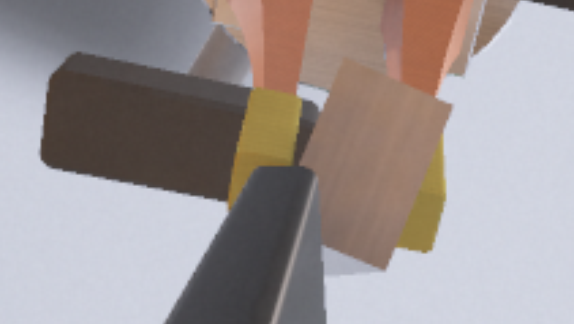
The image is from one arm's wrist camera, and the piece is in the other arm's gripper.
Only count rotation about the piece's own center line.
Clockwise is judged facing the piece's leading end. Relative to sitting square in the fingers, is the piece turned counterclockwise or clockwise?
clockwise
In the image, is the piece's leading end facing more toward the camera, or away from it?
toward
